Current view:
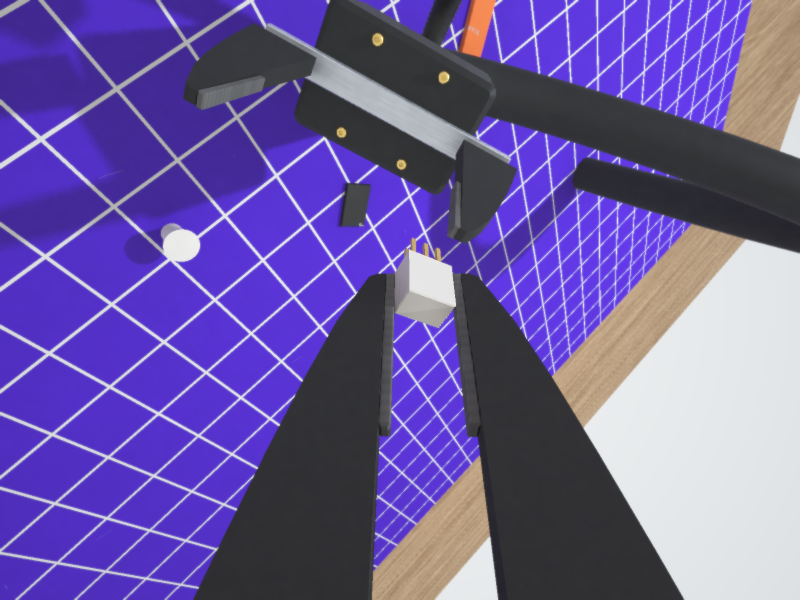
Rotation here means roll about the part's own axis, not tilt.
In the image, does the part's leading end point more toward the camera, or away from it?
Away
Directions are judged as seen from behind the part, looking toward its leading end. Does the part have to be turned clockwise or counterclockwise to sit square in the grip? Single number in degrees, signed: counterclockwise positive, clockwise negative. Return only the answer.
26
